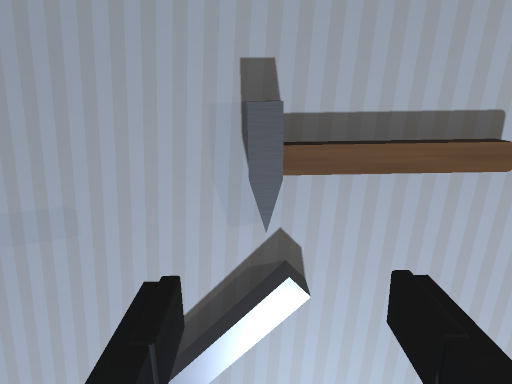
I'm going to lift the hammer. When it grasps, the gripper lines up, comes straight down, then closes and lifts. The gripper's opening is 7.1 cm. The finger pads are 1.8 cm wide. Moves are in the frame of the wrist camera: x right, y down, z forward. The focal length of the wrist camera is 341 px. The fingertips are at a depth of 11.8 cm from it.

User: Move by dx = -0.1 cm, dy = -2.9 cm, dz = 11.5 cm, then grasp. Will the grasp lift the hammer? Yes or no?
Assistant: No
